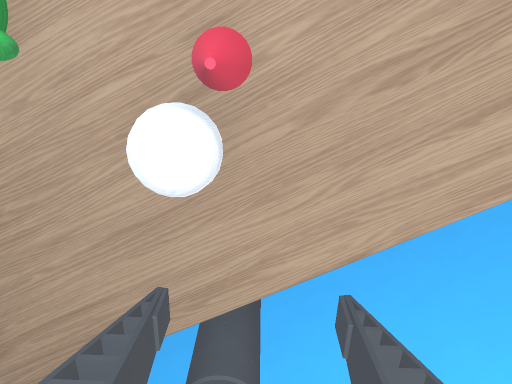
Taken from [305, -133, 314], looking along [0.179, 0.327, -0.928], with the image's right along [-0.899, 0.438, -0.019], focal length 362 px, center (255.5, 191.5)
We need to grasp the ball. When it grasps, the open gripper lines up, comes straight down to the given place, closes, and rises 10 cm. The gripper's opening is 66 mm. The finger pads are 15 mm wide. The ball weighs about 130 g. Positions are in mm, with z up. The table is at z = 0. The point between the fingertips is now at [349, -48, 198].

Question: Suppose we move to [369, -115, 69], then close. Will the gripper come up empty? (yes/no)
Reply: yes
